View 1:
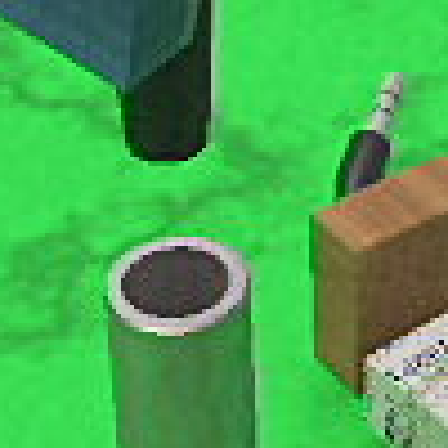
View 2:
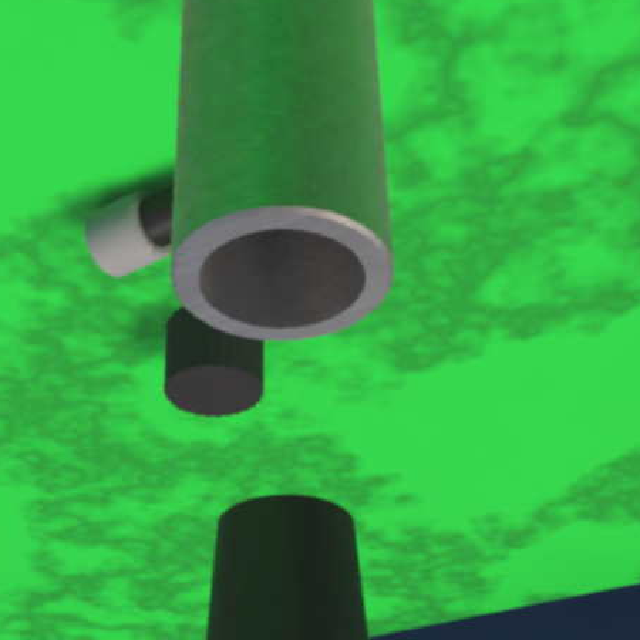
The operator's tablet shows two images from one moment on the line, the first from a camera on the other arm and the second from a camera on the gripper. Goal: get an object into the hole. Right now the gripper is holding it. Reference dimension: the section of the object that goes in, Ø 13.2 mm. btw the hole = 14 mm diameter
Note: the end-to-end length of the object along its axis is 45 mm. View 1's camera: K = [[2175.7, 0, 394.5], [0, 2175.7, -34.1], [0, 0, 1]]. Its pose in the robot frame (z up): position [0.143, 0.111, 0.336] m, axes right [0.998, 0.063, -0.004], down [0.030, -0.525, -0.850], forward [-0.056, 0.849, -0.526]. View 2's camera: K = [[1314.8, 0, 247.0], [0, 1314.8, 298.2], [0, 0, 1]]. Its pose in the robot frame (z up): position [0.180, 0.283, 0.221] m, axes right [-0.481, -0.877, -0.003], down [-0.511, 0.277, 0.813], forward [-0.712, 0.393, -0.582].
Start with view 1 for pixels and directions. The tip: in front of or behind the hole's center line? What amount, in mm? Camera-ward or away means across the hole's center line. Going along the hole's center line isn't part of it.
0.2 mm in front
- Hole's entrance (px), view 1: (176, 281)
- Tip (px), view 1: (167, 139)
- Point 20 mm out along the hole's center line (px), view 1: (166, 155)
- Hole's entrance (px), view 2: (281, 281)
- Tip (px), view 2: (285, 525)
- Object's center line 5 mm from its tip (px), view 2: (286, 589)
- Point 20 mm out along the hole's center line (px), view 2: (285, 496)
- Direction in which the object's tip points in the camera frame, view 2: [0.01, -0.81, 0.58]
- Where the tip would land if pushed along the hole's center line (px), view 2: (282, 278)
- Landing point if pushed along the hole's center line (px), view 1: (178, 282)

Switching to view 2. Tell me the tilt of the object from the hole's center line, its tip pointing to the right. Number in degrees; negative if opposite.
0
